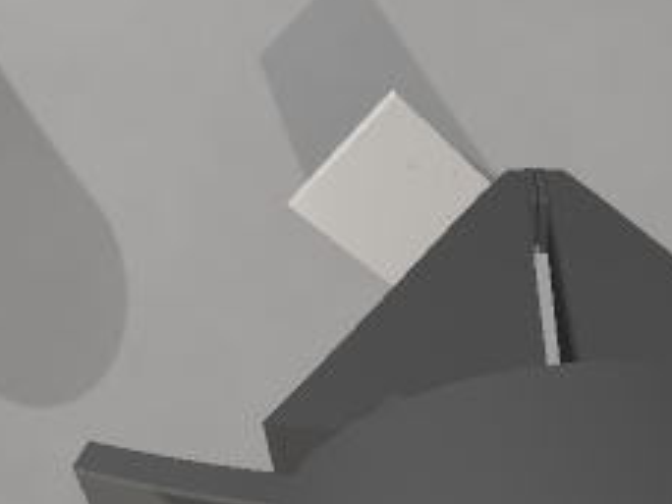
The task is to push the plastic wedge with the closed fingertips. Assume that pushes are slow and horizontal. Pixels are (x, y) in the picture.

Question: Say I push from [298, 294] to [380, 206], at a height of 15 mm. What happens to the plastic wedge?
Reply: It slides along with almost no turn.
